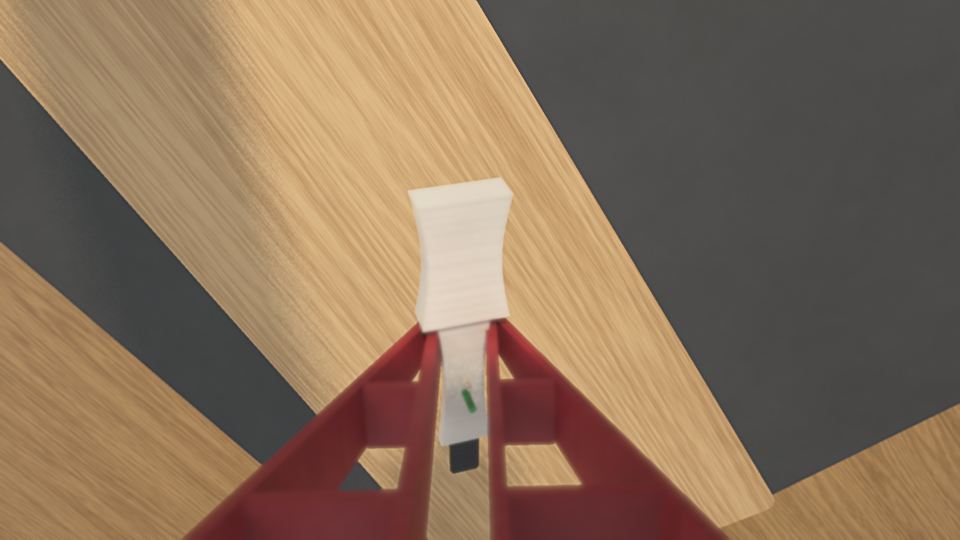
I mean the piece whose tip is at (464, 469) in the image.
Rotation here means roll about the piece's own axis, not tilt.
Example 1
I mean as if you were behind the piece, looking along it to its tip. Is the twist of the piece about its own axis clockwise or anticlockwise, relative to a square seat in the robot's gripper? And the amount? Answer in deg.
Anticlockwise, 17 degrees

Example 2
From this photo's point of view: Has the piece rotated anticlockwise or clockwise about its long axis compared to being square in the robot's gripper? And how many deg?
Anticlockwise, 17 degrees

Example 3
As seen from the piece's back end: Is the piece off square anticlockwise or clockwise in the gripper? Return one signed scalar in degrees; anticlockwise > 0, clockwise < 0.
+17
